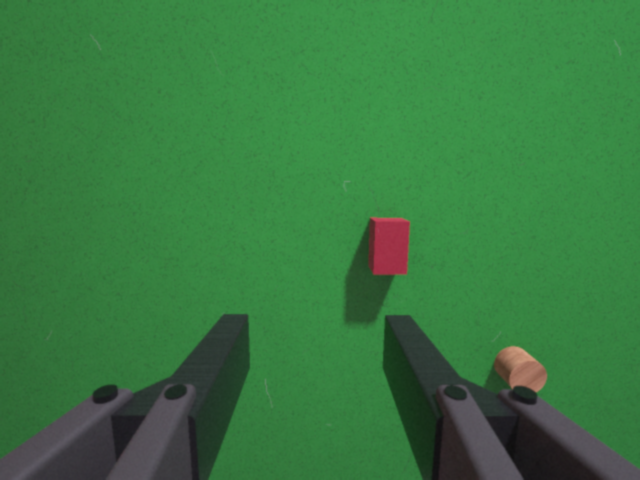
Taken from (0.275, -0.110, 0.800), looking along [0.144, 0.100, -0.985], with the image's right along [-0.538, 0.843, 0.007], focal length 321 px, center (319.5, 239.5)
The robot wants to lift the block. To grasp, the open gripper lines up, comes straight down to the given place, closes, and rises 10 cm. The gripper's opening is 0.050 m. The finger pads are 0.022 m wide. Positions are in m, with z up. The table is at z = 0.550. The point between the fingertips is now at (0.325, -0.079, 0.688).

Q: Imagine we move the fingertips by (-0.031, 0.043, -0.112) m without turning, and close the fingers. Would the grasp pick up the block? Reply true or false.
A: false

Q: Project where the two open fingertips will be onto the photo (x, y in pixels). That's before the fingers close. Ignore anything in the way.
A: (356, 261) and (426, 261)

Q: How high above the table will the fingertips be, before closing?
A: 0.027 m

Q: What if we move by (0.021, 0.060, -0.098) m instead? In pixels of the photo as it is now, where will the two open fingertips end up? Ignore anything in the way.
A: (338, 339) and (409, 340)

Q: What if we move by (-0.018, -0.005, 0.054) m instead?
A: (215, 390) and (468, 391)

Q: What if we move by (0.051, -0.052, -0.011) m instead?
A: (82, 363) and (204, 363)

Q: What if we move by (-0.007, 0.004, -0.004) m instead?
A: (270, 327) and (401, 327)

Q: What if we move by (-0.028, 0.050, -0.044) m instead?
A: (380, 305) and (478, 305)

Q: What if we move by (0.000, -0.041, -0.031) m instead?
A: (185, 263) and (295, 264)

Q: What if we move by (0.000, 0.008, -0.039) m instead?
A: (280, 311) and (381, 312)

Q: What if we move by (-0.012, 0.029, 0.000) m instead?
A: (331, 355) and (464, 356)
